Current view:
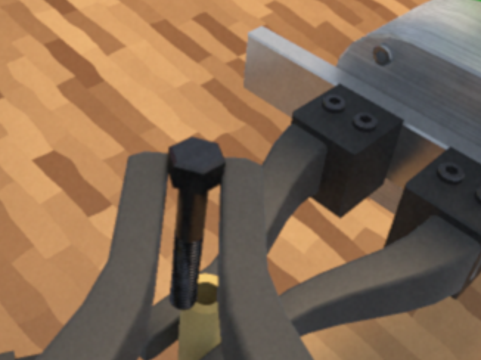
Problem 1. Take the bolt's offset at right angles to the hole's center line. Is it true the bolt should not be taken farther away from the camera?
No
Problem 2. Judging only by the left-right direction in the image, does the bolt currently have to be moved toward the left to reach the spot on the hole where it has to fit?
No
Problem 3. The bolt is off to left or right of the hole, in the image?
Left
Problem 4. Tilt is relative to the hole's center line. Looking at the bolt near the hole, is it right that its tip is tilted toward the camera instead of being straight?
Yes
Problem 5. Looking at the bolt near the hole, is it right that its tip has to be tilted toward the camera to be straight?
No
